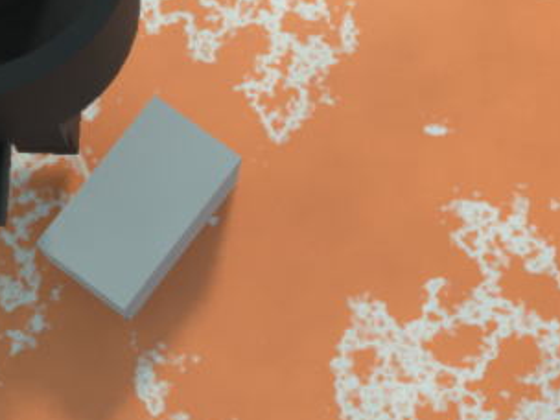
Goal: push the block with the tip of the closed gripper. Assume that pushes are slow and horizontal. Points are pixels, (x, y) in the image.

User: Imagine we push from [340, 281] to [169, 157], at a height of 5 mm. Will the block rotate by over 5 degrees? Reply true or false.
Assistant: true
